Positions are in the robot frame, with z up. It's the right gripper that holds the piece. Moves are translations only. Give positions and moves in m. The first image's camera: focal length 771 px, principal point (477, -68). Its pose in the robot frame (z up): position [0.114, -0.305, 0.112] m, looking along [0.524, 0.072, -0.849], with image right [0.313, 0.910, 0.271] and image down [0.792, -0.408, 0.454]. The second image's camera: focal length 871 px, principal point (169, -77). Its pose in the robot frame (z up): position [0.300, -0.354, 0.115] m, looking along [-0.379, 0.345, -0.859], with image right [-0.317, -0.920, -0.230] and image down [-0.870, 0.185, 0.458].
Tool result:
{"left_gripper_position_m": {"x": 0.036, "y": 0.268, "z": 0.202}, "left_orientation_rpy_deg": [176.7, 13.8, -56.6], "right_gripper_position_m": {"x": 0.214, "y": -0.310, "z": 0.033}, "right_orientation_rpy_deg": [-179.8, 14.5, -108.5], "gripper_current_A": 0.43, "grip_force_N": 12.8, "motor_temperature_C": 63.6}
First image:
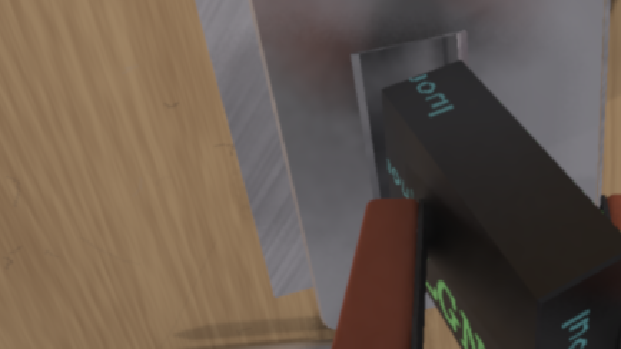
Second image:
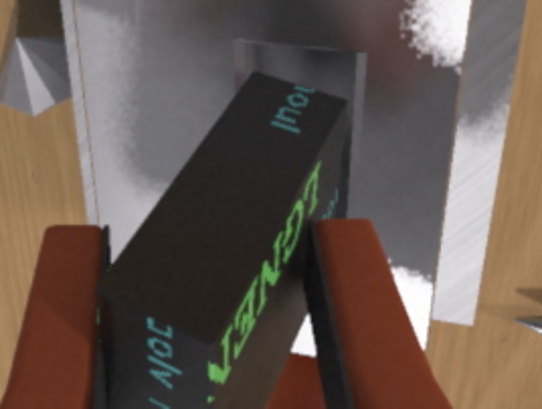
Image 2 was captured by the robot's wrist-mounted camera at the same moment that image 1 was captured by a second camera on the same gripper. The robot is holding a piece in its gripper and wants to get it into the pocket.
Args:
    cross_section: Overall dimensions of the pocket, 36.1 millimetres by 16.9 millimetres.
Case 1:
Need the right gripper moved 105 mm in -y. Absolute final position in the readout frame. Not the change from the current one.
{"x": 0.214, "y": -0.415, "z": 0.033}

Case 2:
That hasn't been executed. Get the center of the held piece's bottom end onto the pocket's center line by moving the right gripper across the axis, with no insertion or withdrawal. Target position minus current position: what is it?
{"x": 0.000, "y": 0.000, "z": 0.000}
